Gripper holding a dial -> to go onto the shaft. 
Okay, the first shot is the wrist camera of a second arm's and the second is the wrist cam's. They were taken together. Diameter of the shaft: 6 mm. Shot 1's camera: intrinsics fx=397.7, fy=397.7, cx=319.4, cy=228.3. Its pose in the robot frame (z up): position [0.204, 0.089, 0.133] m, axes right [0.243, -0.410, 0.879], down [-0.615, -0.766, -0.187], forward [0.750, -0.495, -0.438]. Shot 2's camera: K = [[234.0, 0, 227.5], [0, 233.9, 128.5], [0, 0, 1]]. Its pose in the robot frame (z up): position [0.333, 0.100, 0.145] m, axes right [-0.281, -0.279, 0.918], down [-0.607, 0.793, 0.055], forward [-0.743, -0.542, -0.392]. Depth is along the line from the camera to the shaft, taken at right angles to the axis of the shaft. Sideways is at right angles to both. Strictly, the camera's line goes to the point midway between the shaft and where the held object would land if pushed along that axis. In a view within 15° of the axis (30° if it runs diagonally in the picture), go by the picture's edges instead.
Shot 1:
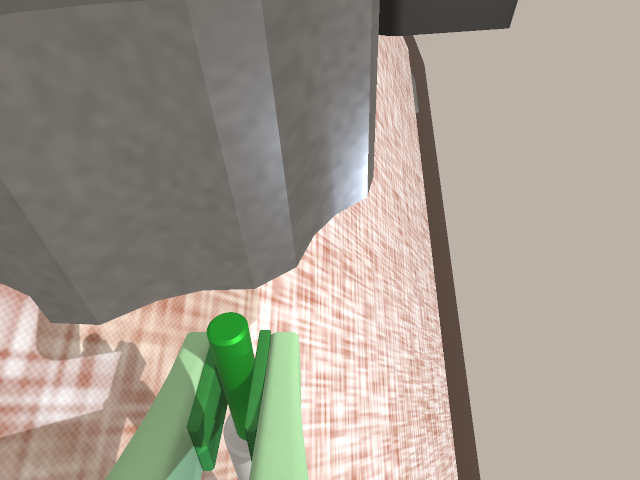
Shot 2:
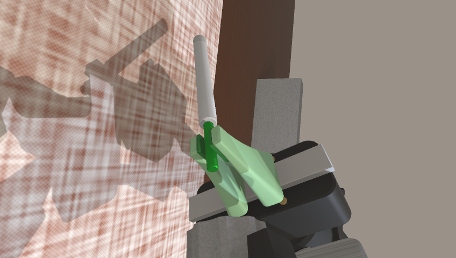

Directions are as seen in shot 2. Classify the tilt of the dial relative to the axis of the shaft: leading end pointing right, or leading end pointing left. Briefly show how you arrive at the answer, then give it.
Leading end at (226, 229)
10 mm back along its center line: (228, 254)
If it were straight, that would be at (229, 254)
The difference has a component of 1.0 px left
At about 2.47 px/mm, that's 1.0 / 2.47 = 0.4 mm
Its back end leans asin(0.4 / 10) = 2° that way, so its leading end points right
Answer: right
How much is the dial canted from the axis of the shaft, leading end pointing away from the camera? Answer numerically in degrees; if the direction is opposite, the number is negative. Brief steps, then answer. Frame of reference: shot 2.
Leading end at (226, 229)
10 mm back along its center line: (228, 254)
If it were straight, that would be at (229, 254)
The difference has a component of 0.2 px away from the camera
At about 0.63 px/mm, that's 0.2 / 0.63 = 0.3 mm
Its back end leans asin(0.3 / 10) = 2° that way, so its leading end points towards the camera
Answer: -2
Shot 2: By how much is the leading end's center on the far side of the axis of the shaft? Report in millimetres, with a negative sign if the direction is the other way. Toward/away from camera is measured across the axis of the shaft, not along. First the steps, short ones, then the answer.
Shot 2: leading end at (226, 229), shaft at (212, 169)
Shot 1: leading end at (182, 170), shaft at (226, 326)
Let g be the gap along the axis, d the offset away from shot 2's camera, and s the offset to the right in shot 2
s ≈ 3.2 mm
In shot 2 it looks 26.0 mm out along the axis: 0.85 g + 0.53 d - 0.01 s = 26.0
In shot 1 it looks 14.4 mm out along the axis: 0.63 g - 0.5 d - 0.6 s = 14.4
Solving: g = 28.5 mm, d = 3.3 mm
Answer: 3.3
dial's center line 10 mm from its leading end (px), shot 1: (144, 53)
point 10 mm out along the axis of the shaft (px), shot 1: (215, 277)
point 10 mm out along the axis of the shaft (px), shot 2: (214, 187)
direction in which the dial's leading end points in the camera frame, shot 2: [-0.09, -0.77, 0.63]
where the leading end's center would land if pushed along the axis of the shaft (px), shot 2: (219, 172)
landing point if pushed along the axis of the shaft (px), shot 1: (229, 353)
